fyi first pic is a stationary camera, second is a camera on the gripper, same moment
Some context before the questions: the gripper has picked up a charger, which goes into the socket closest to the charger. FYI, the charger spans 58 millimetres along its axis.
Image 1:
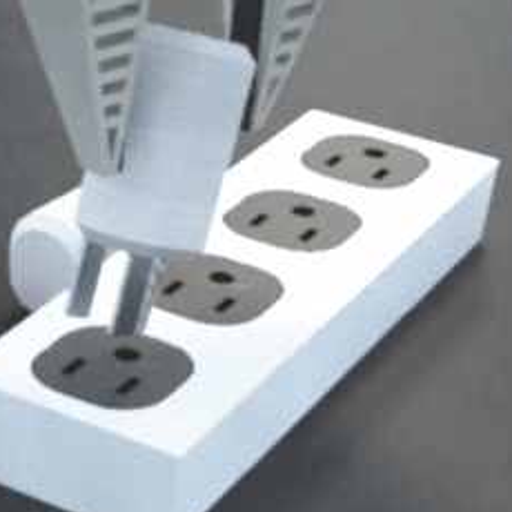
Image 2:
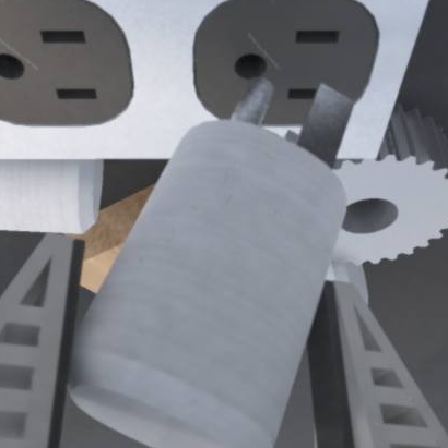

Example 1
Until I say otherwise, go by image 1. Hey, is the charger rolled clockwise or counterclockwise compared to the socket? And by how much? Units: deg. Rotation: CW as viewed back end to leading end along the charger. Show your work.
Across its leading end, its midline runs from (91, 317) to (140, 337)
Matched to the socket, that would run from (84, 317) to (146, 337)
So it's rolled about 19° clockwise
Final answer: Clockwise, 19 degrees
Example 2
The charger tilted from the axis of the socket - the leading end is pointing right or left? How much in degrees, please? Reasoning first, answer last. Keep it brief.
Leading end at (115, 327)
50 mm back along its center line: (180, 77)
If it were straight, that would be at (141, 89)
The difference has a component of 38.3 px right
At about 5.32 px/mm, that's 38.3 / 5.32 = 7.2 mm
Its back end leans asin(7.2 / 50) = 8° that way, so its leading end points left
Final answer: Left, 8 degrees
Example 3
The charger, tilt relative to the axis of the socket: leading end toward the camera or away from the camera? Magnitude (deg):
Toward, 19 degrees
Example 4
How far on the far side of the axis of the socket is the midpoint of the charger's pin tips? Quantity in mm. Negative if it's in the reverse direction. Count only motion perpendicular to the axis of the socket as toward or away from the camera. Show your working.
Image 1: leading end at (115, 327), socket at (113, 365)
Image 2: leading end at (292, 103), socket at (283, 66)
Let g be the gap along the axis, d the offset away from image 1's camera, and s the offset to the right in image 1
s ≈ -0.4 mm
In image 1 it looks 7.7 mm out along the axis: 0.87 g + 0.5 d = 7.7
In image 2 it looks 0.8 mm across the axis (right is positive): -0.96 d - 0.27 s = 0.8
Solving: g = 9.3 mm, d = -0.7 mm
Final answer: -0.7
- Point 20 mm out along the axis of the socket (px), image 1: (122, 278)
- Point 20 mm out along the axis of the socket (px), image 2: (292, 149)
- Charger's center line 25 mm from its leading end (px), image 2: (245, 215)
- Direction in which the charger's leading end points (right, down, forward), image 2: [0.35, -0.77, 0.53]
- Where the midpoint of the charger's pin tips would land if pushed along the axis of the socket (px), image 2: (288, 66)
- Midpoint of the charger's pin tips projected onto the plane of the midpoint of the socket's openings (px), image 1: (110, 367)
